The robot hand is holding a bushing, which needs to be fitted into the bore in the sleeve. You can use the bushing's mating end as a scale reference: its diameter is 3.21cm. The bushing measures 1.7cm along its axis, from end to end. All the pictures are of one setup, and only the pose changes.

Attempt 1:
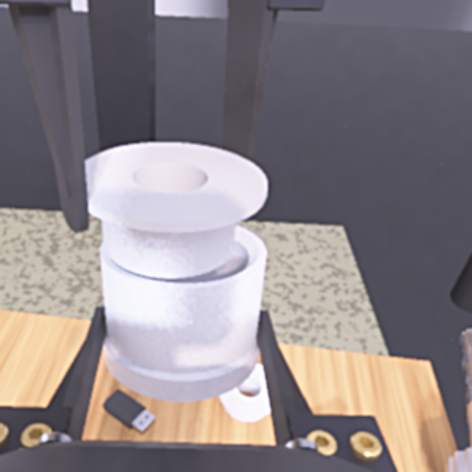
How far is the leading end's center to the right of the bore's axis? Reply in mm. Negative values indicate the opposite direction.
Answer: -3.5
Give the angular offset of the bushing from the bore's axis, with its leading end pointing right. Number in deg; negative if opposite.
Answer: -1
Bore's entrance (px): [183, 246]
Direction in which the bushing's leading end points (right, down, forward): [-0.03, 0.78, 0.63]

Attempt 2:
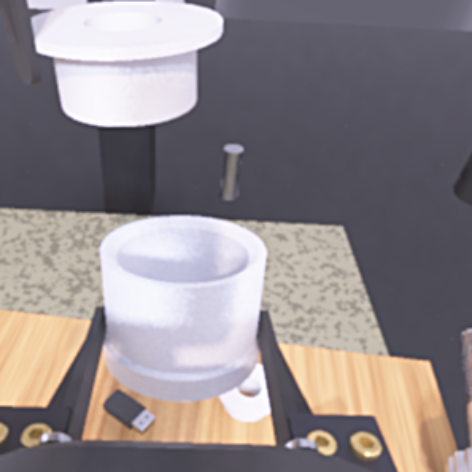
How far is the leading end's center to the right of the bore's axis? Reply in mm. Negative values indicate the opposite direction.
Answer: -12.8
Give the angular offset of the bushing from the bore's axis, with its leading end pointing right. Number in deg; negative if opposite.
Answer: 2
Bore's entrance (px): [183, 246]
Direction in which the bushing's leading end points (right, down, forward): [0.02, 0.73, 0.68]

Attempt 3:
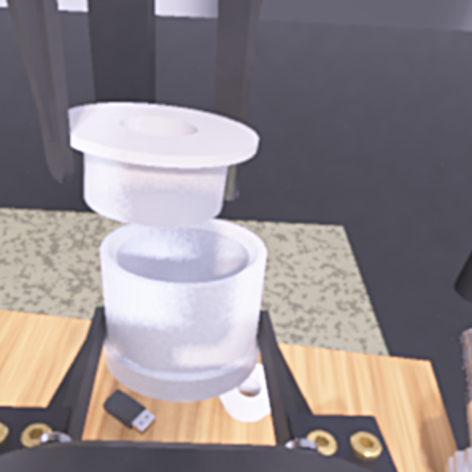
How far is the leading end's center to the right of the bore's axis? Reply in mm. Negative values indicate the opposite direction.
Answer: -7.2
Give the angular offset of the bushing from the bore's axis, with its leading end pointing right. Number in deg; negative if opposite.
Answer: -5
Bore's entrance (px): [183, 246]
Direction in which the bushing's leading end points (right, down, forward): [-0.10, 0.82, 0.56]

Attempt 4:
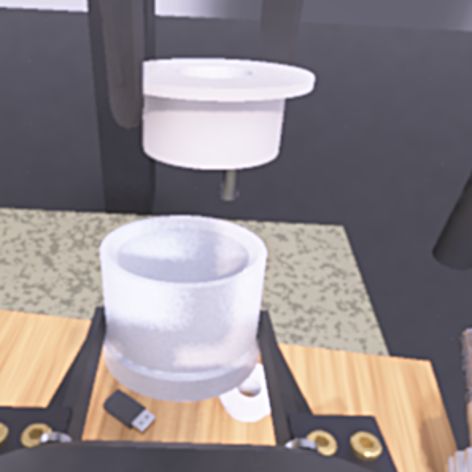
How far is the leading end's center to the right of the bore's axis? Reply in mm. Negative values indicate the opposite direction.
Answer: 5.9
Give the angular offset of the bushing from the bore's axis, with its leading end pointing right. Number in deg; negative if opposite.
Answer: 0
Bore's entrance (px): [183, 246]
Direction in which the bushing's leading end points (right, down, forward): [-0.02, 0.83, 0.56]

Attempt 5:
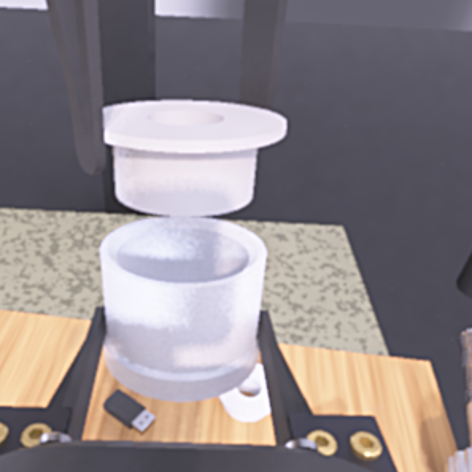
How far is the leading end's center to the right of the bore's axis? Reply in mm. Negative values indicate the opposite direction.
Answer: 0.0
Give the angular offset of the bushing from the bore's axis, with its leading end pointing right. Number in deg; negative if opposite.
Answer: 0
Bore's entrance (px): [183, 246]
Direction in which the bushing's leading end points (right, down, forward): [-0.01, 0.84, 0.54]

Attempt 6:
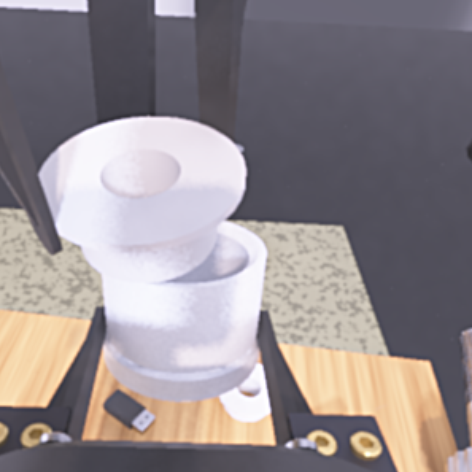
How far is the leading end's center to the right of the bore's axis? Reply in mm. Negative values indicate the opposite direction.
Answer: -8.3
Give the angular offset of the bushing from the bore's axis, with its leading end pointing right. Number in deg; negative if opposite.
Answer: 5
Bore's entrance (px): [183, 246]
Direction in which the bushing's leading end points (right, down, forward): [0.06, 0.62, 0.78]

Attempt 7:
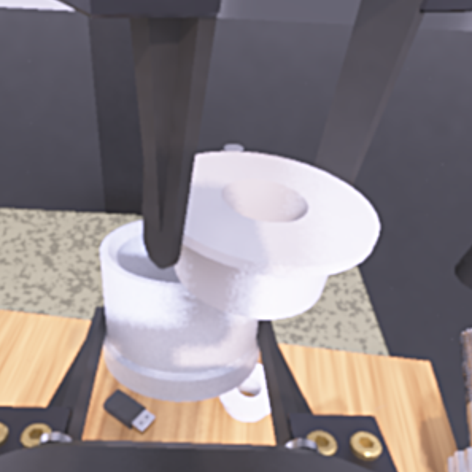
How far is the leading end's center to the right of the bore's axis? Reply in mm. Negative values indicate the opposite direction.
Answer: 15.3
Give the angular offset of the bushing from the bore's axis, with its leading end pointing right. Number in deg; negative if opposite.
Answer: -6
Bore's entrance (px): [183, 246]
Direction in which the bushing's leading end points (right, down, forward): [-0.11, 0.75, 0.66]

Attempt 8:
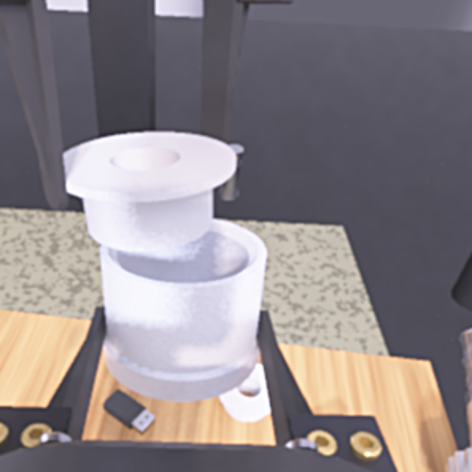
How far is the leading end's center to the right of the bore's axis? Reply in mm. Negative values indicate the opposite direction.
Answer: -8.5
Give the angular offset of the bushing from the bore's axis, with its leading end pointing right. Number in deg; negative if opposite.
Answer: 3
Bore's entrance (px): [183, 246]
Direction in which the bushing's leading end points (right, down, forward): [0.04, 0.81, 0.58]
